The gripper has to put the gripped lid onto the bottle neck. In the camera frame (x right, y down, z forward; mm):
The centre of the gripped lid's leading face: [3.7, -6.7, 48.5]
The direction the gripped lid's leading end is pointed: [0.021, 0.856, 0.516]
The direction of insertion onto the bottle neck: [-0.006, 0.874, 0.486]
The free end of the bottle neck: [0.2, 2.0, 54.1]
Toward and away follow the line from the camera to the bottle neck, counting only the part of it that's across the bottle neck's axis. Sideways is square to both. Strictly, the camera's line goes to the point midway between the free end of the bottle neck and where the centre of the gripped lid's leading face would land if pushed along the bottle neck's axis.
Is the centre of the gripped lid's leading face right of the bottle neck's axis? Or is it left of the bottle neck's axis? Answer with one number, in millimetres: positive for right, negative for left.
3.4

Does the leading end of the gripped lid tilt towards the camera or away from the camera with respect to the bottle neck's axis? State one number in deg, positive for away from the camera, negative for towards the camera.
2

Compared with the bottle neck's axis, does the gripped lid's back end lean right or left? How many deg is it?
1° left

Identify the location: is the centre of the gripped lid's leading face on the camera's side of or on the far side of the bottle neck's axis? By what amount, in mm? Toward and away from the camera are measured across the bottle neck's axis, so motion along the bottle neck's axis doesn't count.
0.5 mm to the camera's side
